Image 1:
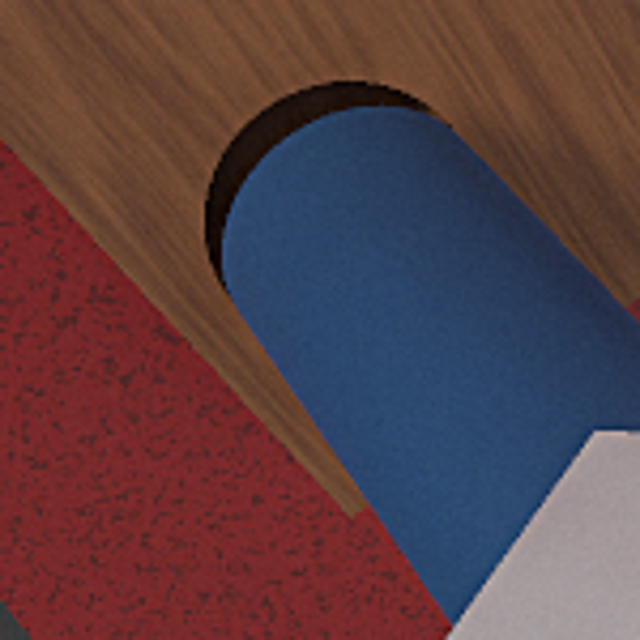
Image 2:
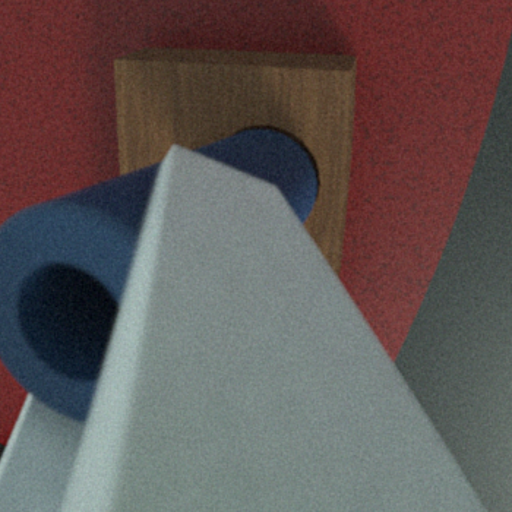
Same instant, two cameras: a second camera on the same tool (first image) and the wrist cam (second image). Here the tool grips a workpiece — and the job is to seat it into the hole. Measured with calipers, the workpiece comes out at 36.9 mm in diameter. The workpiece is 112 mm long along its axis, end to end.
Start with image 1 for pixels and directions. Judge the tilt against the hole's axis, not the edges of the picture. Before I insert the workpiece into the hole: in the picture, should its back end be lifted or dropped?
Lifted

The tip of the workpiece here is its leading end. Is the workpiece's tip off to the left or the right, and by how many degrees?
The left, 6°
